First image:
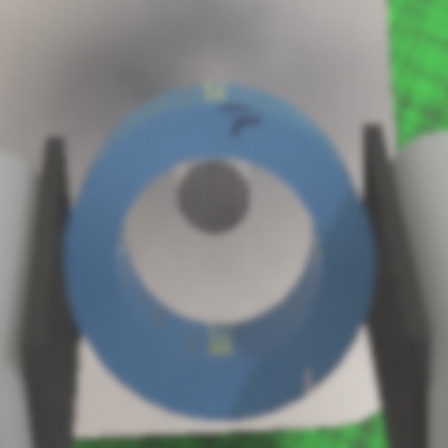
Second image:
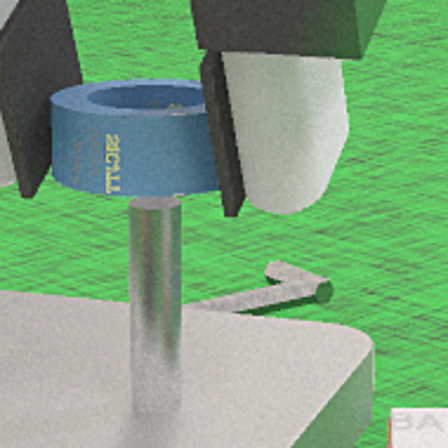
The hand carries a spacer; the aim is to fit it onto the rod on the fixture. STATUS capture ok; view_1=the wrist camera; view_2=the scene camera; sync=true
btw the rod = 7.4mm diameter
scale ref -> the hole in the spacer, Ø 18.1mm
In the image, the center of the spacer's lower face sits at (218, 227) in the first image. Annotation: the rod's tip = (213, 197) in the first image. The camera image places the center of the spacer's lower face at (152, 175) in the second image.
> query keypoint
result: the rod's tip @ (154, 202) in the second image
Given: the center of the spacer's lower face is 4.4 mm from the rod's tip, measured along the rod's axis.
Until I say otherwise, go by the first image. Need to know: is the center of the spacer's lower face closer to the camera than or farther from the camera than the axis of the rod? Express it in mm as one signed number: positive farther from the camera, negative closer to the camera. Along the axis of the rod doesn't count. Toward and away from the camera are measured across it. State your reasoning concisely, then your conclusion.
The first image: leading end at (218, 227), rod at (213, 197)
The second image: leading end at (152, 175), rod at (154, 202)
Let g be the gap along the axis, d the offset away from the first image's camera, and s the offset to the right in the first image
s ≈ 0.3 mm
In the first image it looks 2.8 mm out along the axis: 0.28 g + 0.96 d = 2.8
In the second image it looks 3.8 mm out along the axis: 0.96 g - 0.25 d - 0.09 s = 3.8
Solving: g = 4.4 mm, d = 1.6 mm
Answer: 1.6
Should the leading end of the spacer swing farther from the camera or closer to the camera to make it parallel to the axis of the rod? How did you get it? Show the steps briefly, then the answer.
Leading end at (218, 227)
10 mm back along its center line: (218, 258)
If it were straight, that would be at (220, 262)
The difference has a component of 4.0 px closer to the camera
At about 11.32 px/mm, that's 4.0 / 11.32 = 0.4 mm
Its back end leans asin(0.4 / 10) = 2° that way, so its leading end points farther from the camera
Answer: Closer
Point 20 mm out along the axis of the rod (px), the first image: (217, 265)
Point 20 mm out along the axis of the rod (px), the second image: (153, 61)
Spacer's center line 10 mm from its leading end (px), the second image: (151, 103)
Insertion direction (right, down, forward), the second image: [0.00, 0.97, 0.22]
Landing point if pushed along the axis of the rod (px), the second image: (152, 205)
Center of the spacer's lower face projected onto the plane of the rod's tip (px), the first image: (217, 213)
